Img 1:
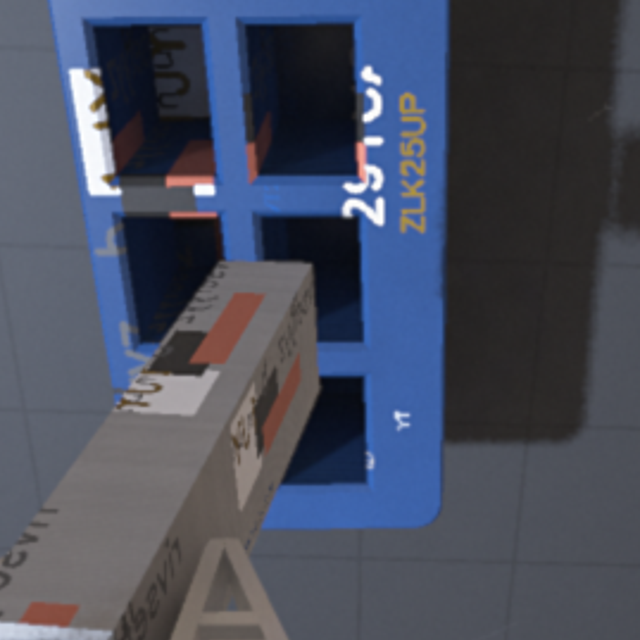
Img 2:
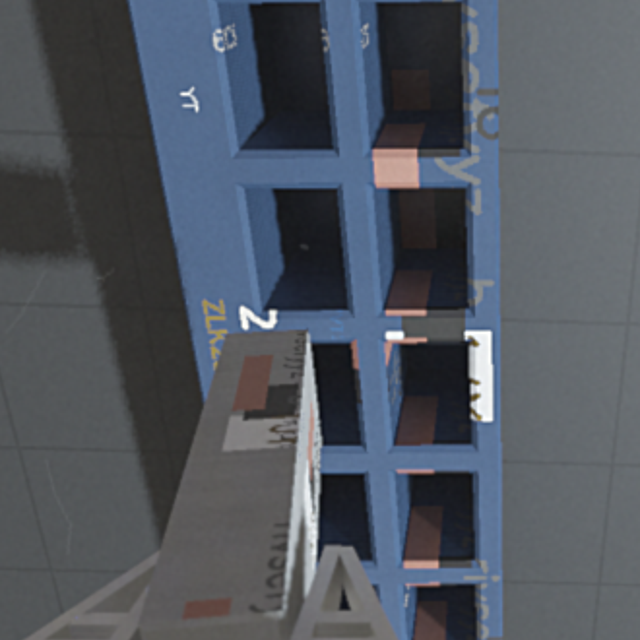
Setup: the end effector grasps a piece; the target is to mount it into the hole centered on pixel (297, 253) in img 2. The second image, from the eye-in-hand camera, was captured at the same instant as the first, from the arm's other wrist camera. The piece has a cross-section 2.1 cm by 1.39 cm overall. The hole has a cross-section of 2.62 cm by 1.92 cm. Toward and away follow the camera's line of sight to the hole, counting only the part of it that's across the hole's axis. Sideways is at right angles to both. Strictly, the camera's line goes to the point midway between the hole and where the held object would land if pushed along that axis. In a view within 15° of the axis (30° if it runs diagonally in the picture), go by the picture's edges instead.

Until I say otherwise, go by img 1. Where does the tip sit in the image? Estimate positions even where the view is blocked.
[272, 324]
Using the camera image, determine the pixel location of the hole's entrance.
[313, 283]
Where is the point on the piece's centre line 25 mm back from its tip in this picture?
[231, 400]
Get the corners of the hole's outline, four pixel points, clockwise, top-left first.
[259, 217], [360, 217], [363, 345], [269, 346]
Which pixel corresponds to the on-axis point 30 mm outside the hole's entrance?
[301, 344]
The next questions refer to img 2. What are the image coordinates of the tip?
[275, 386]
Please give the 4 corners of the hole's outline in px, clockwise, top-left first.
[242, 189], [336, 189], [348, 312], [260, 313]
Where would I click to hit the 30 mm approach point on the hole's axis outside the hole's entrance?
[269, 301]
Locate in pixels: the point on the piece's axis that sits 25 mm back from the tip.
[266, 446]
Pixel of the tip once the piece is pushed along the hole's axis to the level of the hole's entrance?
[315, 300]
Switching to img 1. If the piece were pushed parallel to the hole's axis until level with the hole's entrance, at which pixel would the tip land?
[296, 232]
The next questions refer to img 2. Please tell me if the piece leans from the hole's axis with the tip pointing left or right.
left
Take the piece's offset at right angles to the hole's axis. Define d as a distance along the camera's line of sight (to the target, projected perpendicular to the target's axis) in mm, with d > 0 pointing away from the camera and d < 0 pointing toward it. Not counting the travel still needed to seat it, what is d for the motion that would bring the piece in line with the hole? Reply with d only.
-7
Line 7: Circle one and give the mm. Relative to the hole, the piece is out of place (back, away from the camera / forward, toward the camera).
Back, away from the camera, 7 mm
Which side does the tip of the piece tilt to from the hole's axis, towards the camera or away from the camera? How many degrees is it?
6° away
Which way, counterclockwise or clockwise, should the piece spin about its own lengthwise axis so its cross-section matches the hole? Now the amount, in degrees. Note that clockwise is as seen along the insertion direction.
0°
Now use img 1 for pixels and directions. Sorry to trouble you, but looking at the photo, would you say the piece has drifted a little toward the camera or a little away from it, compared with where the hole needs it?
toward
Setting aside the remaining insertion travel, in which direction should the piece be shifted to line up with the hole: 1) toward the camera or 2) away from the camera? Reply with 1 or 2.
2
